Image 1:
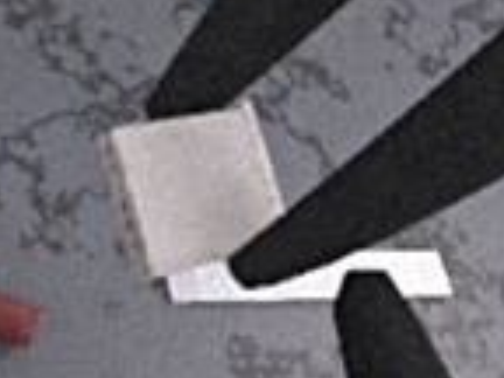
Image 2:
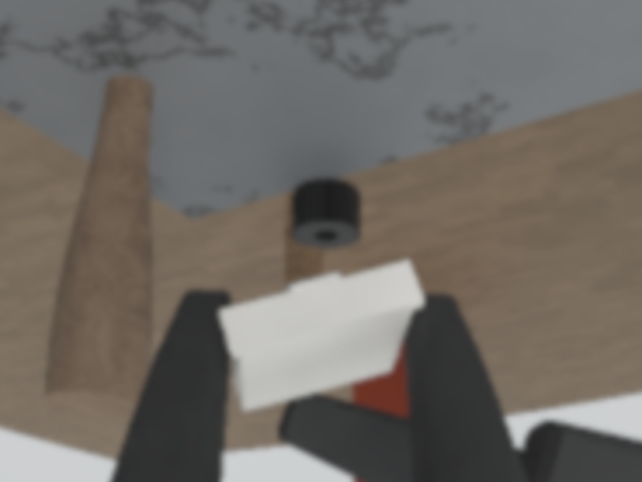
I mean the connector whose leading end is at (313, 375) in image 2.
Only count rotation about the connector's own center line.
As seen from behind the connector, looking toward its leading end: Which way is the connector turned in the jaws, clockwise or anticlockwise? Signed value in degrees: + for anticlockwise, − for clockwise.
+17.6
